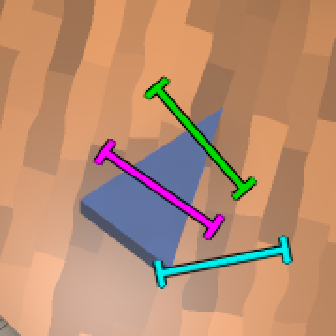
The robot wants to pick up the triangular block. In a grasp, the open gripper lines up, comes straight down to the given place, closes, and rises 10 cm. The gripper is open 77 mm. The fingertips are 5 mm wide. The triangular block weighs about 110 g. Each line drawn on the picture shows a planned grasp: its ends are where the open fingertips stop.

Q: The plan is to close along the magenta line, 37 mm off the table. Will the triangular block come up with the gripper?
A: Yes.
